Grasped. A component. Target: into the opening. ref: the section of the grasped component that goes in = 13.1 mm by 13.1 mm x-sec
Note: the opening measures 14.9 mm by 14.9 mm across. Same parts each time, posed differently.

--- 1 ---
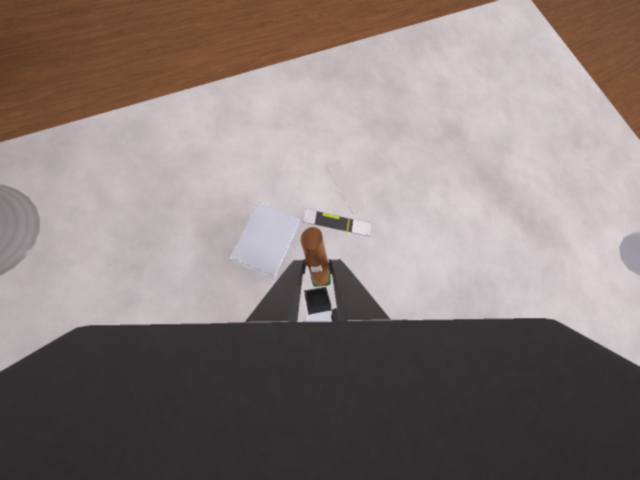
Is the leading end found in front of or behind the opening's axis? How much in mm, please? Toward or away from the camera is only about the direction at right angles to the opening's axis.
Behind, 3.1 mm
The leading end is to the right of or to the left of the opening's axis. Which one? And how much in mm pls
Right, 3.6 mm
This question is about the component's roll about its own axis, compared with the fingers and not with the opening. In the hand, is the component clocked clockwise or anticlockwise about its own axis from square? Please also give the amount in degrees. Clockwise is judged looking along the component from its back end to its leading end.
0 degrees
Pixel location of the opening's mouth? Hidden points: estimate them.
(317,297)
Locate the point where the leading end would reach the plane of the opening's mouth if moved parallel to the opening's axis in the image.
(322,294)

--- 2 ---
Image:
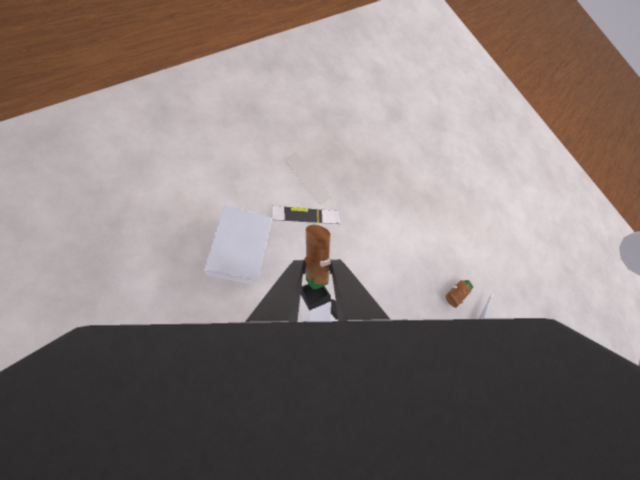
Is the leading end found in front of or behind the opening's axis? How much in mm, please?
Behind, 1.1 mm
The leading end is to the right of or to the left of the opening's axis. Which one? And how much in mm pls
Right, 1.7 mm
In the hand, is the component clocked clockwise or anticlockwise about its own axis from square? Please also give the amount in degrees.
Anticlockwise, 29 degrees
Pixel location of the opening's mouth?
(314,291)
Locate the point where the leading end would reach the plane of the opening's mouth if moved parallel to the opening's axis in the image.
(317,290)

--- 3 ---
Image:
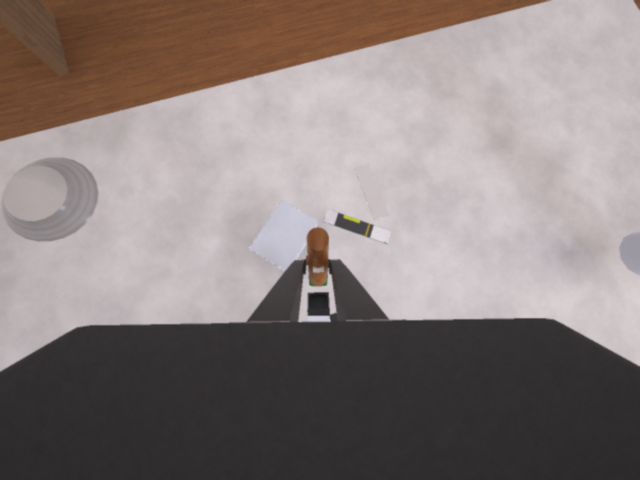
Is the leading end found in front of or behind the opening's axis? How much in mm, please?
0.0 mm
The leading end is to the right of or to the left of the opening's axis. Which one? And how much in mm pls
0.0 mm
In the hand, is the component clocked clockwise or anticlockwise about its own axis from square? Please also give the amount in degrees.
0 degrees
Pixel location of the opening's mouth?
(318,301)
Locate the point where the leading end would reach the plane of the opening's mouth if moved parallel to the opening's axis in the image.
(318,301)

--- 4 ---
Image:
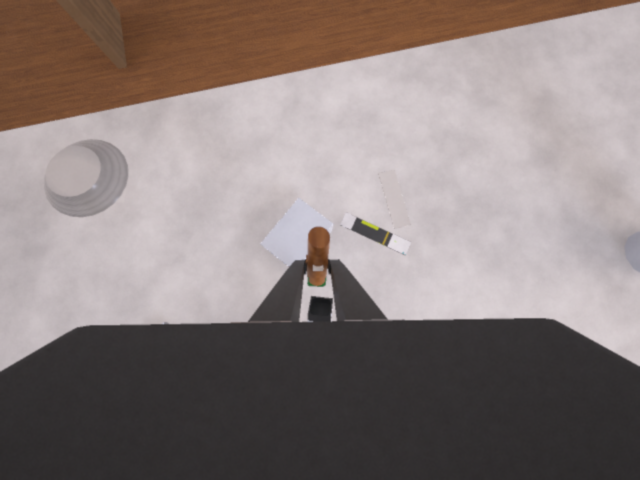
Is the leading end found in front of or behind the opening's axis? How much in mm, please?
Behind, 7.5 mm
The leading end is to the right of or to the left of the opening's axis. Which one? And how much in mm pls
Left, 3.3 mm
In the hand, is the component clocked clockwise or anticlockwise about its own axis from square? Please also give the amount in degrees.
0 degrees
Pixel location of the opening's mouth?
(320,306)
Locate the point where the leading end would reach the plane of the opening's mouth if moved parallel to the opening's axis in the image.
(316,298)

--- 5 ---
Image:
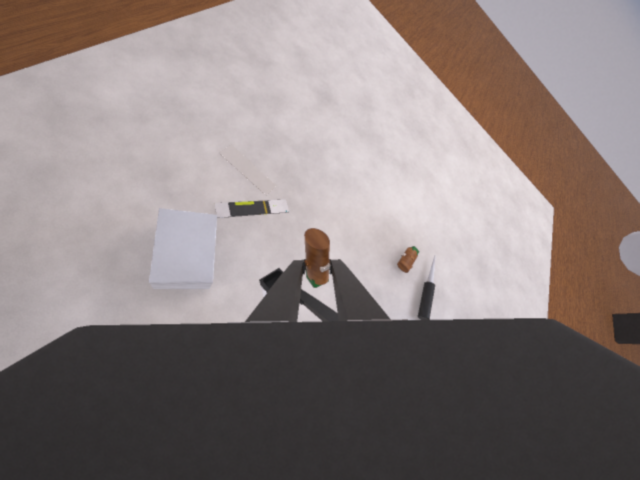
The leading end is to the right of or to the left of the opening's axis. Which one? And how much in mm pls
Right, 29.6 mm
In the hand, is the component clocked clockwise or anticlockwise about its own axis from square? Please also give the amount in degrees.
Anticlockwise, 30 degrees
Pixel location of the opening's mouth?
(275,280)
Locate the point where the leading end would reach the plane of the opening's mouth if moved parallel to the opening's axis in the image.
(317,279)

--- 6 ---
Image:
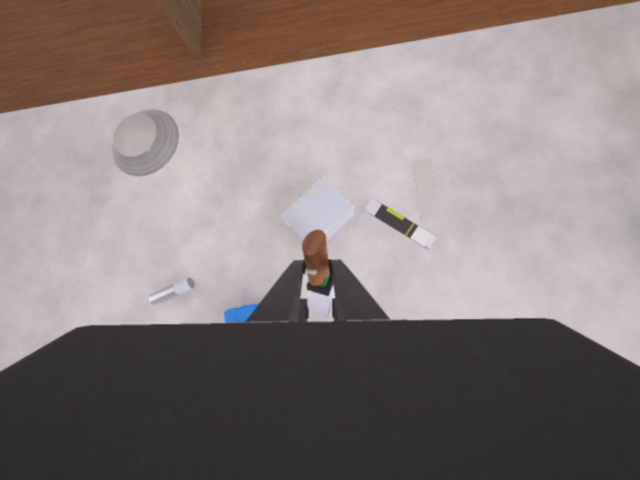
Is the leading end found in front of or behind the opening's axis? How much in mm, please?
In front, 5.0 mm
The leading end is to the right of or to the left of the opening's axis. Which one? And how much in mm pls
Left, 1.5 mm
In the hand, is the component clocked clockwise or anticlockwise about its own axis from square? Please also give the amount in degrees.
Clockwise, 22 degrees
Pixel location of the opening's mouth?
(321,278)
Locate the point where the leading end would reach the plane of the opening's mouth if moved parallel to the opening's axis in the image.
(319,284)

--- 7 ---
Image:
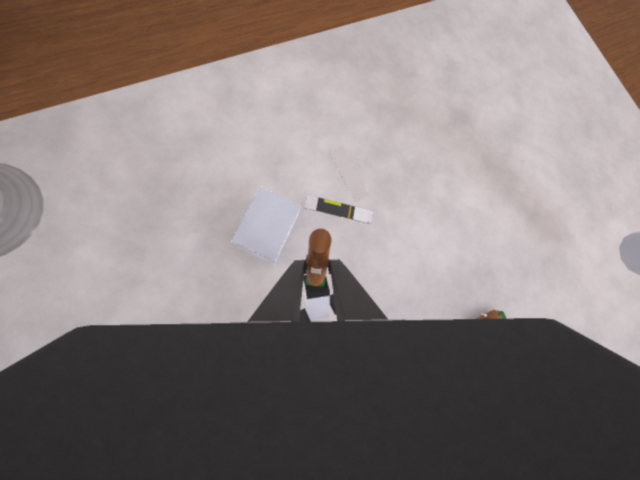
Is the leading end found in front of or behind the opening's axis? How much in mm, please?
In front, 4.2 mm
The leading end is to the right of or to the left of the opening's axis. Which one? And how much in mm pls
Left, 0.3 mm
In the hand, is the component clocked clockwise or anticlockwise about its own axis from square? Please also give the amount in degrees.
Clockwise, 7 degrees
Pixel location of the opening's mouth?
(316,282)
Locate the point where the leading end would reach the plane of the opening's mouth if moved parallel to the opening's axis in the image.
(316,287)

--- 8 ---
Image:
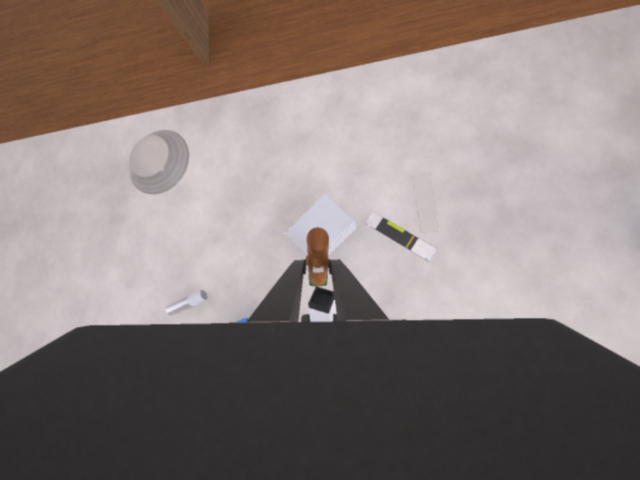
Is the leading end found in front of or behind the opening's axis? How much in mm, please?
In front, 4.1 mm
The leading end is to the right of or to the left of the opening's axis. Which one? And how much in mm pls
Left, 1.8 mm
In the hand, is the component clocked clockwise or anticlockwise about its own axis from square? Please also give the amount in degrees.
0 degrees
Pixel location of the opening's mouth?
(321,297)
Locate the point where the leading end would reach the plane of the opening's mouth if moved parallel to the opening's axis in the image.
(320,302)
